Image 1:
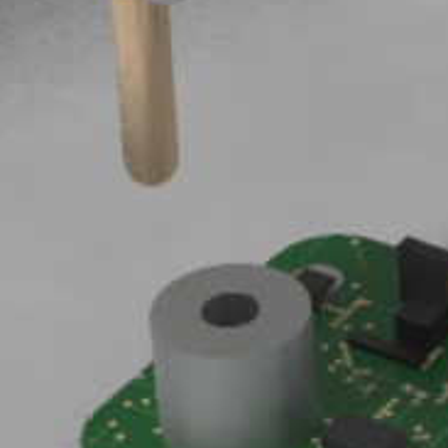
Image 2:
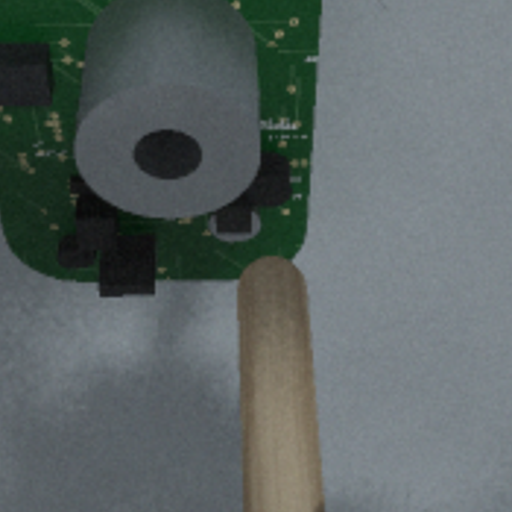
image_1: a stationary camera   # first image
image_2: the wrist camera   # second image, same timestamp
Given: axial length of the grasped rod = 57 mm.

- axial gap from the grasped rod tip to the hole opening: 14.8 mm
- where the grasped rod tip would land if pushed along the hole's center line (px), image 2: (265, 153)
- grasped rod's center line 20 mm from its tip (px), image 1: (142, 33)

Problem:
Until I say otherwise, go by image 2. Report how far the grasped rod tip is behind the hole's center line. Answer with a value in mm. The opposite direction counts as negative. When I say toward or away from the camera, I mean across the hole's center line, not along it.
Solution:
-0.1
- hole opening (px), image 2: (167, 155)
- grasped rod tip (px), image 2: (270, 264)
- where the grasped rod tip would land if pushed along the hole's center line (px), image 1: (162, 285)
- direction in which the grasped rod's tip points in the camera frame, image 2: [-0.02, -0.76, 0.65]

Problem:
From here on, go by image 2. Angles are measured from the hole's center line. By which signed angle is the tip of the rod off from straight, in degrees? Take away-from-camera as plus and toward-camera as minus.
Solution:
-2°

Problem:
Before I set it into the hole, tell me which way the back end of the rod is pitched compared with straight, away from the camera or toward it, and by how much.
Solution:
Away from the camera by 2°
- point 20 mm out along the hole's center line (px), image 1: (218, 168)
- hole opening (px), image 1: (230, 310)

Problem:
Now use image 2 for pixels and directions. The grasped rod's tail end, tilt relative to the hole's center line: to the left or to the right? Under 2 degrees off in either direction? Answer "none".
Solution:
none
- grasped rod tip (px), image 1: (152, 182)

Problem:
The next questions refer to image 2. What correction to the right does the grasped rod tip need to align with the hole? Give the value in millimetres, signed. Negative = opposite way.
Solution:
-10.0

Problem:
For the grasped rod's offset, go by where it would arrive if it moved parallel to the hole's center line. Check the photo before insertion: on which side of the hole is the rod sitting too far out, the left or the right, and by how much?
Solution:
The right, 10.0 mm
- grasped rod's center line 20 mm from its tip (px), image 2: (281, 457)
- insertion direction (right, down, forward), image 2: [-0.01, -0.73, 0.68]
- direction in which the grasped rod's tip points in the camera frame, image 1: [0.01, 0.89, 0.46]
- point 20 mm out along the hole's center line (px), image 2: (162, 310)

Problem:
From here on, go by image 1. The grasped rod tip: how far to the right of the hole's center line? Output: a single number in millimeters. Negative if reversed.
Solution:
-7.7

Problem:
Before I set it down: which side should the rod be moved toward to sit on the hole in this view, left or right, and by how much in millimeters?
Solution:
Right, 7.7 millimeters
